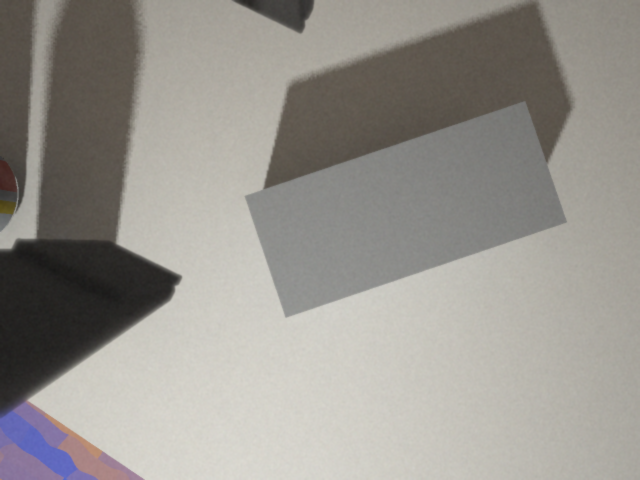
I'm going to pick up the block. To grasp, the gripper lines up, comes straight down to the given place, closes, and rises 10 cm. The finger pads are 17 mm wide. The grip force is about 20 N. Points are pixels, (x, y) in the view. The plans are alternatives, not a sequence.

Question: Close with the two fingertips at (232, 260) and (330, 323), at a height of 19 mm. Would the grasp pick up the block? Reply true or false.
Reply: false

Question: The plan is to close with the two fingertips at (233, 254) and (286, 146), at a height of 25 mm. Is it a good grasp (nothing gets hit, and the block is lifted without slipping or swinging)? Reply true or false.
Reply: false
